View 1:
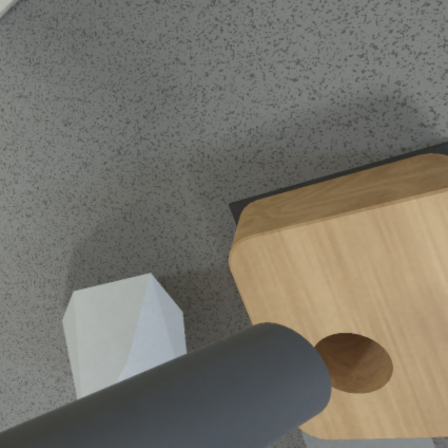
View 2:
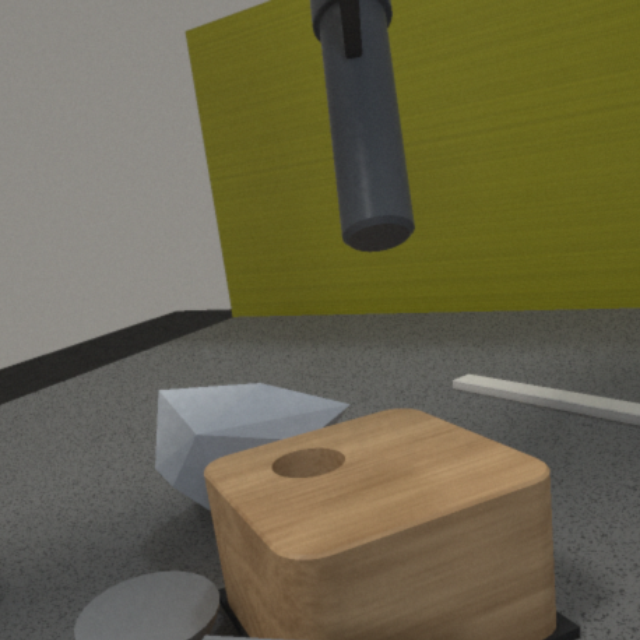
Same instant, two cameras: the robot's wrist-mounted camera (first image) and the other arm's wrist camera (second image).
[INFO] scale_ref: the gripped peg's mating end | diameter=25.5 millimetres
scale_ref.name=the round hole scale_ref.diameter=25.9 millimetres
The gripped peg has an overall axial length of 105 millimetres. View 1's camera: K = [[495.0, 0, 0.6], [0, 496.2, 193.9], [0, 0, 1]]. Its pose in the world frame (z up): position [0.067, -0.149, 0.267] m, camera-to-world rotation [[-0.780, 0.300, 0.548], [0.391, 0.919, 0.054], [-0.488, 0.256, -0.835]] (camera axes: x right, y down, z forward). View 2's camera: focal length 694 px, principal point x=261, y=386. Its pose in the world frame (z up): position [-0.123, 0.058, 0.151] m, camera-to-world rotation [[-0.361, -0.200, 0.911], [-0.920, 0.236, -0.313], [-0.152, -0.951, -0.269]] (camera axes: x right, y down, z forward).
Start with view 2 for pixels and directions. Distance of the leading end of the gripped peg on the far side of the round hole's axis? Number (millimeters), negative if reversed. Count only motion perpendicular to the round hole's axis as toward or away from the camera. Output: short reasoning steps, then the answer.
View 2: tip at x=378, y=238, round hole at x=308, y=462
View 1: tip at x=285, y=367, round hole at x=350, y=363
Let g be the gap along the axis, d the offset away from view 2's camera, and s the offset to the right in view 2
s ≈ 34.0 mm
In view 2 it looks 74.1 mm out along the axis: 0.92 g + 0.38 d - 0.03 s = 74.1
In view 1 it looks -15.0 mm across the axis (right is positive): -0.95 d + 0.3 s = -15.0
Solving: g = 70.7 mm, d = 26.5 mm
Final answer: 26.5
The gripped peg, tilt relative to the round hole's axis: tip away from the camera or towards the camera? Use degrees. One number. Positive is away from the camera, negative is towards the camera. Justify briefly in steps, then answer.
If it were straight, the gripped peg would be seen about 85° from end-on
It's seen about 116° from end-on
Its tail end leans 116 - 85 = 31° away from the camera, so its tip points towards the camera
Final answer: -31
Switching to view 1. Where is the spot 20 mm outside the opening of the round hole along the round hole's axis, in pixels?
x=356, y=394
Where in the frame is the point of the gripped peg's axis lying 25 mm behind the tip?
x=226, y=397
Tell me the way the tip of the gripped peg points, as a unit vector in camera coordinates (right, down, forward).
[0.86, -0.13, 0.49]
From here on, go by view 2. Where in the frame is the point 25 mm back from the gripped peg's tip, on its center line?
x=371, y=175
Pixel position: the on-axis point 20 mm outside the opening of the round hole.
x=300, y=408
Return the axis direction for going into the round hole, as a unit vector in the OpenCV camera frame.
[0.15, 0.95, 0.27]
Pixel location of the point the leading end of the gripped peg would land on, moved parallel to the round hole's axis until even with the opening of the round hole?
x=398, y=425
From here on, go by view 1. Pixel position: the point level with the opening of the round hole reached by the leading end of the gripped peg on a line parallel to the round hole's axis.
x=286, y=268
